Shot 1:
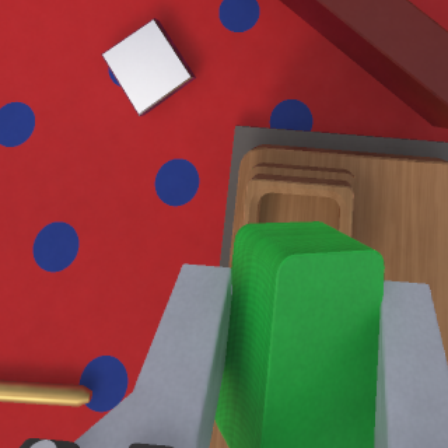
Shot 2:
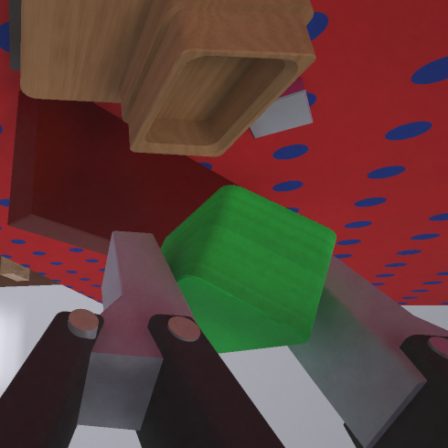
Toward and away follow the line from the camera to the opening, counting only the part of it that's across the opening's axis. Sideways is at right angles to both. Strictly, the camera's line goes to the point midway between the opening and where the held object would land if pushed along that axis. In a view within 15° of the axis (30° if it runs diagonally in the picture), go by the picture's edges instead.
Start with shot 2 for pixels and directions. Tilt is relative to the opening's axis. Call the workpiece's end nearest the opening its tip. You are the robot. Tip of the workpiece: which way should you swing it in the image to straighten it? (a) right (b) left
b
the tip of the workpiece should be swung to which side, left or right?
left
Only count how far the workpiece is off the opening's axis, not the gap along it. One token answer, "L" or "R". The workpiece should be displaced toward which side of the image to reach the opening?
L
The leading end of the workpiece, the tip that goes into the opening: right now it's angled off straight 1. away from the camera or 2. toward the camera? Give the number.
1
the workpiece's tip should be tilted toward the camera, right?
yes
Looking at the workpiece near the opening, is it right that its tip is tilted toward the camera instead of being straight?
No
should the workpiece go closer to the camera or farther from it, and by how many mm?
closer to the camera, 1.2 mm
